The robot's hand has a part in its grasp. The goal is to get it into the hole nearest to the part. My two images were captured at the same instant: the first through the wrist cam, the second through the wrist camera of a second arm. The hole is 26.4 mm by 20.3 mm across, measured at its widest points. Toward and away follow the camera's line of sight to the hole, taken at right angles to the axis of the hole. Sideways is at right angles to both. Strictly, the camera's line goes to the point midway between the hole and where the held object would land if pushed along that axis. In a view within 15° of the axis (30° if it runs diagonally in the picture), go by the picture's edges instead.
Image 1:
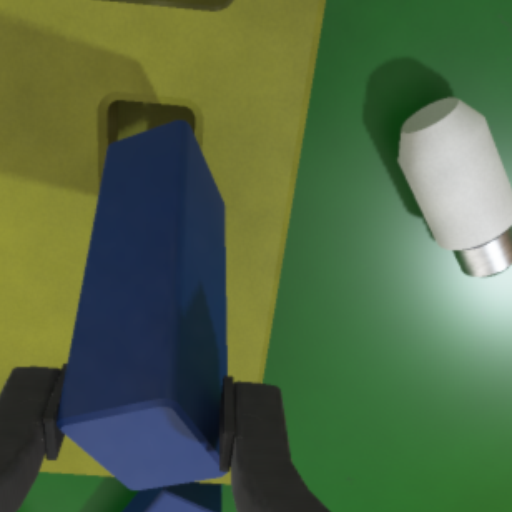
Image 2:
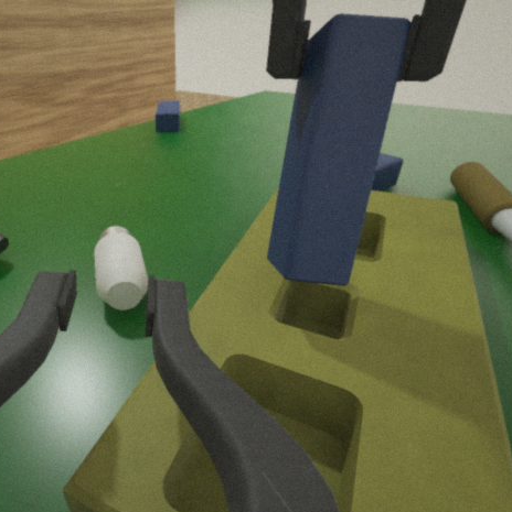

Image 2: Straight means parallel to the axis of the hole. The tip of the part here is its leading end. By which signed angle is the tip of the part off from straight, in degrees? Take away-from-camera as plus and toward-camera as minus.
-19°

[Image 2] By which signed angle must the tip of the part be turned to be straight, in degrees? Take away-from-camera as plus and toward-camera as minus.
+19°

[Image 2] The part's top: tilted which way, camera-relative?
Away from the camera.

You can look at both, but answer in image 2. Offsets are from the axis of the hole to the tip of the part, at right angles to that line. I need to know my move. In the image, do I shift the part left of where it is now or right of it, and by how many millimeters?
Right of it, 5 mm
